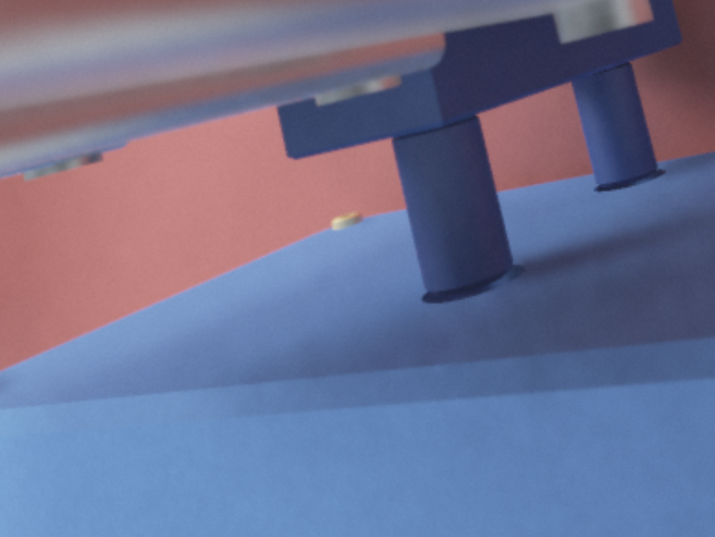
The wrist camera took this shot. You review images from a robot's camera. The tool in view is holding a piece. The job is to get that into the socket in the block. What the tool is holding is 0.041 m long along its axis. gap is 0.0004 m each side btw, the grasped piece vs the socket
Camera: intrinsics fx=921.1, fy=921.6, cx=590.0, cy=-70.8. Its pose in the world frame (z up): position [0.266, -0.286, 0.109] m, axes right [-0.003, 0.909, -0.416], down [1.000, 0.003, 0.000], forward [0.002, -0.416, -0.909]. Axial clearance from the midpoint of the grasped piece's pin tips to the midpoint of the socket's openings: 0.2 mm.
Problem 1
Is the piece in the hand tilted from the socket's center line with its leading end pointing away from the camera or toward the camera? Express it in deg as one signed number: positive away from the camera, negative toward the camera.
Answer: 0
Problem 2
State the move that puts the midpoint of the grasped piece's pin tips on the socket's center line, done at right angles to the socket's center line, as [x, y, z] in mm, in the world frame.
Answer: [0.0, 0.2, -0.1]
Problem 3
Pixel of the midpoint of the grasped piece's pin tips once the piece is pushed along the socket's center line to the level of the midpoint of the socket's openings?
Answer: (563, 223)
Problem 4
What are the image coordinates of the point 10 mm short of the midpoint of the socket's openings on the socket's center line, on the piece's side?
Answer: (540, 120)
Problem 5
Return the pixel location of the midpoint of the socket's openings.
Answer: (565, 223)
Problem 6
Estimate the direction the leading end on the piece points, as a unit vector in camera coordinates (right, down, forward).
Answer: [0.25, 0.96, -0.11]
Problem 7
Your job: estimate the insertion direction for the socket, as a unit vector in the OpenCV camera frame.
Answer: [0.25, 0.96, -0.11]
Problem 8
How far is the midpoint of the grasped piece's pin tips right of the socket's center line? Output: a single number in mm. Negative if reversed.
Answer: -0.2
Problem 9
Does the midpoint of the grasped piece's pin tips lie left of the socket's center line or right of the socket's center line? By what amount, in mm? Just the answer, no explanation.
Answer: left, 0.2 mm
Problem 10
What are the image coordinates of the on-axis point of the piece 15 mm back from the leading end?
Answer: (525, 68)
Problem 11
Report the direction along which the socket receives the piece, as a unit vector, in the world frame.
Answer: [0.96, 0.27, 0.00]
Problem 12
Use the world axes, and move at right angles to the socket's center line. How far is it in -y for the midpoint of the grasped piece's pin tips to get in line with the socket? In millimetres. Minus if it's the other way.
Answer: -0.2
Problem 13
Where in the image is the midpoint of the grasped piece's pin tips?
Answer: (562, 221)
